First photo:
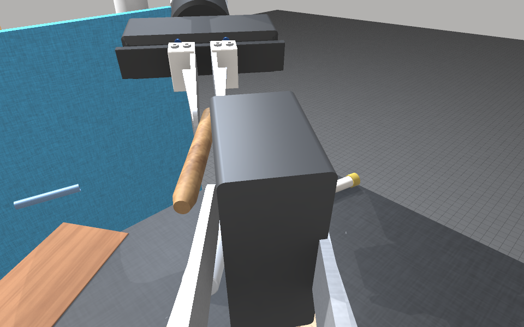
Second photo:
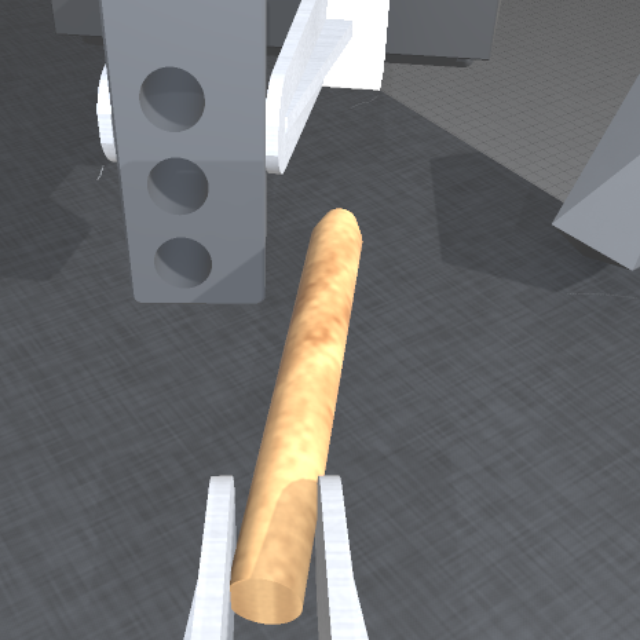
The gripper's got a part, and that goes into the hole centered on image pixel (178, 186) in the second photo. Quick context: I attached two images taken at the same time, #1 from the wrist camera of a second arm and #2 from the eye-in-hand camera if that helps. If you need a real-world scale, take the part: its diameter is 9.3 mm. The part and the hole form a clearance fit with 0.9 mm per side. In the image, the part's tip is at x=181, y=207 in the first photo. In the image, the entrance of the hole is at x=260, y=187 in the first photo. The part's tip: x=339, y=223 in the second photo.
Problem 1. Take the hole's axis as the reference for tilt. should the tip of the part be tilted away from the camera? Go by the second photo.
yes

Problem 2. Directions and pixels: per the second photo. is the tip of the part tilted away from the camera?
no

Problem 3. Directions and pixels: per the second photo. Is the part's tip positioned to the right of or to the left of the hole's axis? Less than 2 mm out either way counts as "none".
right

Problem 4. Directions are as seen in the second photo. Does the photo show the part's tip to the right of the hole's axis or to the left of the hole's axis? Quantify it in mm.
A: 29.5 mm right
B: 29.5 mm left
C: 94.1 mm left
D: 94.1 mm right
A

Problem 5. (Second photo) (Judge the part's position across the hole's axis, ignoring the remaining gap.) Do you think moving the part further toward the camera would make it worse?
No

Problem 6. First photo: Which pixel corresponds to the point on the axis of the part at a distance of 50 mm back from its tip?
x=202, y=142

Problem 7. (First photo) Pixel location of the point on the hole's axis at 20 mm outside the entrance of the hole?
x=253, y=155

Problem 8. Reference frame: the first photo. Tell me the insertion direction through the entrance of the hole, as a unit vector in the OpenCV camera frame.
[0.16, 0.60, -0.79]

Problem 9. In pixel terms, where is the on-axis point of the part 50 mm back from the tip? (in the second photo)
x=302, y=411

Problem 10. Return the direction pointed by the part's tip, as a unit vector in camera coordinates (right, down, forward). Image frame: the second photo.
[0.15, -0.69, 0.71]

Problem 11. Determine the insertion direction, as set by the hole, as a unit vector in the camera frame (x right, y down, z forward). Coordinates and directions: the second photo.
[-0.01, -0.63, 0.77]

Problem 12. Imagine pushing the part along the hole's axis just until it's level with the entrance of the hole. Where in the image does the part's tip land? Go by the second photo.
x=339, y=221

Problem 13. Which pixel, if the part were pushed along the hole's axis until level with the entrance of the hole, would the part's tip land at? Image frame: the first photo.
x=181, y=208

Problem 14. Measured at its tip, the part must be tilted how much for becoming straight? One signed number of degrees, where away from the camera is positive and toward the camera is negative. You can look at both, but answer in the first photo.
+5°

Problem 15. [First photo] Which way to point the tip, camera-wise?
Away from the camera.
